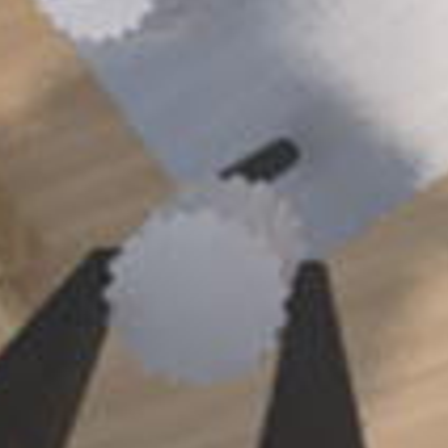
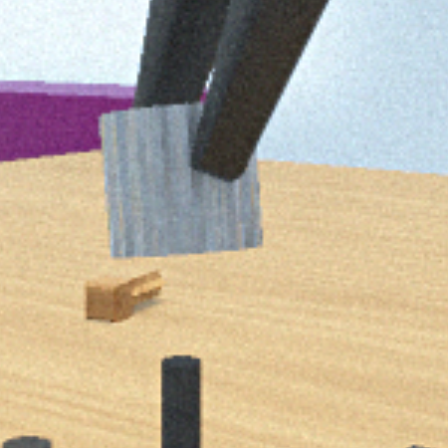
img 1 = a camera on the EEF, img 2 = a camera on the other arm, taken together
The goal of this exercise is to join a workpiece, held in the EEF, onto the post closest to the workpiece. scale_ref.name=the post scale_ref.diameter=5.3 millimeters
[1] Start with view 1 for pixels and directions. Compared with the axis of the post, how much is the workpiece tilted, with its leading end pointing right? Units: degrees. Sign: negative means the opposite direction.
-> -9
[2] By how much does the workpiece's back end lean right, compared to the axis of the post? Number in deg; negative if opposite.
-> +9
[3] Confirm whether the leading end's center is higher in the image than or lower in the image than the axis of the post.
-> lower
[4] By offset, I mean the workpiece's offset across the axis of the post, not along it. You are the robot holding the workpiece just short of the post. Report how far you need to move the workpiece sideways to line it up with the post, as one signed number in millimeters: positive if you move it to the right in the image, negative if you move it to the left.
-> -6.1 mm
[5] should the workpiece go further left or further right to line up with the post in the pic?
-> further left
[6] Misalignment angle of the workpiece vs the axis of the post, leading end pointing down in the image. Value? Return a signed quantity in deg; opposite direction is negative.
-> 0
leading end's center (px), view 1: (227, 254)
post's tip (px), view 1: (215, 197)
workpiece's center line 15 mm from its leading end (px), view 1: (203, 290)
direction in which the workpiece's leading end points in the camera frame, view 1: [-0.01, -0.10, 0.99]
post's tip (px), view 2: (181, 360)
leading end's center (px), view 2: (186, 251)
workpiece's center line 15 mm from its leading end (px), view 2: (178, 137)
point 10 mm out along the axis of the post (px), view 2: (181, 285)
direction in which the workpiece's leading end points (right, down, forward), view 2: [0.08, 0.99, 0.12]
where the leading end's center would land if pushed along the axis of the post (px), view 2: (186, 346)
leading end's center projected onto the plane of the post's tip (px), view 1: (260, 228)
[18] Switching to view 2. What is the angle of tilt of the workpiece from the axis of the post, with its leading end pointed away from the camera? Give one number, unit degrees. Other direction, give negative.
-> -8
